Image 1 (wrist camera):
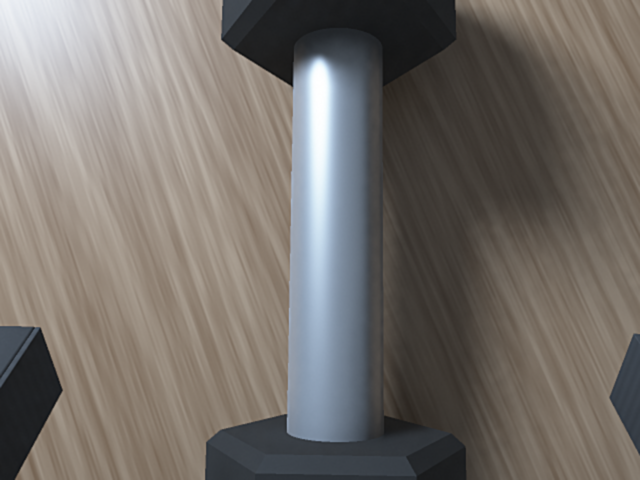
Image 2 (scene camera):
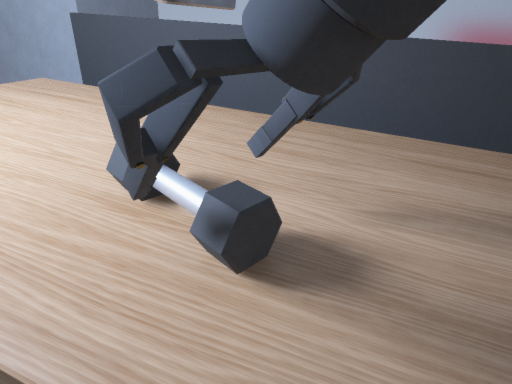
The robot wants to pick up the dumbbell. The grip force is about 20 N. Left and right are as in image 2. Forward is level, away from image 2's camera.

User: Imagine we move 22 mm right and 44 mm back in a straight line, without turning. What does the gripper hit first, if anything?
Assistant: Nothing
